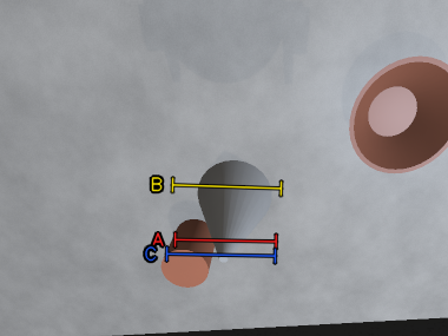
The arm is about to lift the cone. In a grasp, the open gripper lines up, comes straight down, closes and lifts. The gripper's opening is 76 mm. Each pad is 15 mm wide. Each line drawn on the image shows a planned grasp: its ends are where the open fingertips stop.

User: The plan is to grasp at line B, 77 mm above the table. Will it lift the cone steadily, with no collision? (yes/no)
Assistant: no
